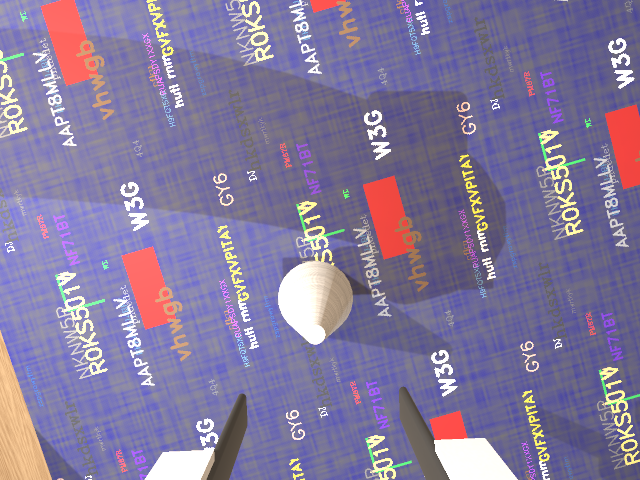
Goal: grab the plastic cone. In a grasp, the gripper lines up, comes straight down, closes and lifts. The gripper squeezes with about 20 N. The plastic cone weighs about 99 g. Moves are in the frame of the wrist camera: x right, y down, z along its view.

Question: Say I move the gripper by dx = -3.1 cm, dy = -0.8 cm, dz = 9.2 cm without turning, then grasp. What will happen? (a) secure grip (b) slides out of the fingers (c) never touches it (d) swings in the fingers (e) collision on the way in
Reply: e

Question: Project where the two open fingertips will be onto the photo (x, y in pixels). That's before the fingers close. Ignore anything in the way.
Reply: (229, 324) and (315, 320)

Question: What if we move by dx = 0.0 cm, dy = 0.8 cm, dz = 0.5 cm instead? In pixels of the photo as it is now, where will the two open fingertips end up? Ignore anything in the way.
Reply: (249, 424) and (395, 418)

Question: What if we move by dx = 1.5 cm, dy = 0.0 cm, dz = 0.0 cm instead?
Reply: (288, 410) and (440, 404)

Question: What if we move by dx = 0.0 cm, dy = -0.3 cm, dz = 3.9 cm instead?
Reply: (265, 362) and (379, 358)

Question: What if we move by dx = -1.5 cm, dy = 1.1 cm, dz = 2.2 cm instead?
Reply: (222, 410) and (350, 404)
